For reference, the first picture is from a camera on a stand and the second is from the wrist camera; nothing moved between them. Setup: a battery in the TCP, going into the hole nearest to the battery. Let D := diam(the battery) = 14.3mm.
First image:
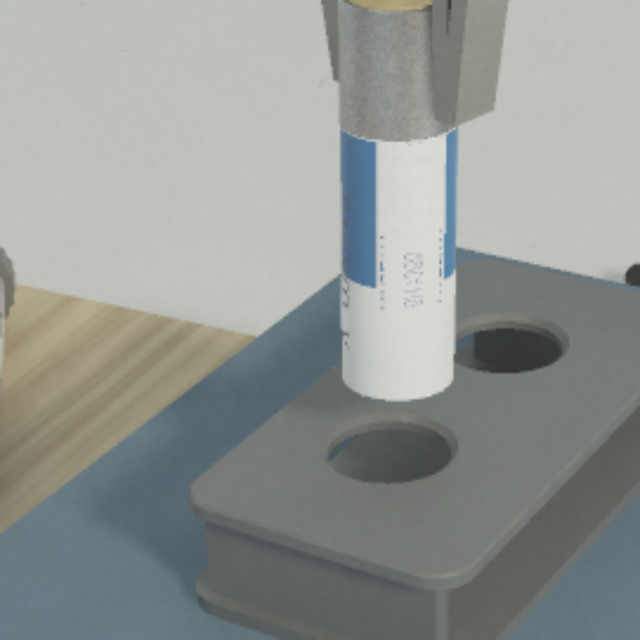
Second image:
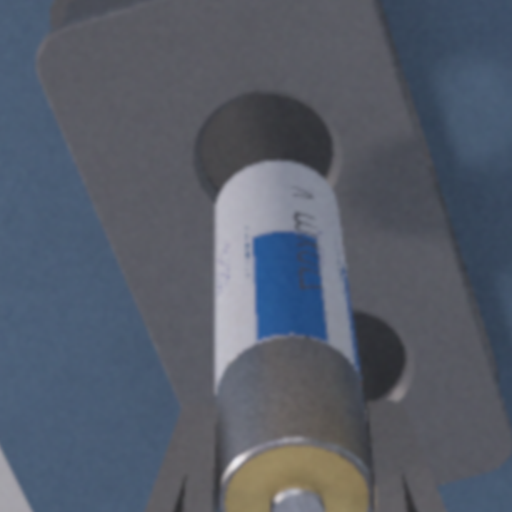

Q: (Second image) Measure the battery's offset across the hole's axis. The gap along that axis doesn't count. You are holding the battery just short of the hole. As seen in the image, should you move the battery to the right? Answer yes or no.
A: No
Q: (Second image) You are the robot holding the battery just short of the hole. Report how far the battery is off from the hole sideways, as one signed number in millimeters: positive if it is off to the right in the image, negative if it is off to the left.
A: +1 mm
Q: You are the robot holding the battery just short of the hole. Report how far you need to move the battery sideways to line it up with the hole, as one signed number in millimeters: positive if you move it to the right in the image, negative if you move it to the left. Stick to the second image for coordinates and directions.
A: -1 mm
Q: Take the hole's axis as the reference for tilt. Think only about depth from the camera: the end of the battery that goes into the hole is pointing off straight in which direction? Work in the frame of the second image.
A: Toward the camera
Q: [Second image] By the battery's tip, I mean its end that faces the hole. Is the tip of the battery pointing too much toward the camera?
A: Yes
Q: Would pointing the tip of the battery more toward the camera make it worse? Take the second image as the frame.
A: Yes
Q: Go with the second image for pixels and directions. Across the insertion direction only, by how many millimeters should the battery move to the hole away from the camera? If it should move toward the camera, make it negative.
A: -3 mm
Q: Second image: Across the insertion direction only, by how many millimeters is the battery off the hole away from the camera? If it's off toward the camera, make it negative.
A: +3 mm
